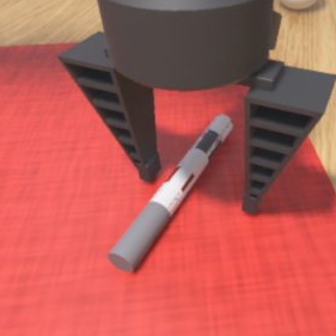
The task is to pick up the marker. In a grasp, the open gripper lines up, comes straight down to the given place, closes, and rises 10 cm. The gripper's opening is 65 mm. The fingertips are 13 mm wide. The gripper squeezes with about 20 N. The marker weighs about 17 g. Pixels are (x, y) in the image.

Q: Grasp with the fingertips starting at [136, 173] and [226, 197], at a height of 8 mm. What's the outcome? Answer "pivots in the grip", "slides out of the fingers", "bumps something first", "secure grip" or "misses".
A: secure grip
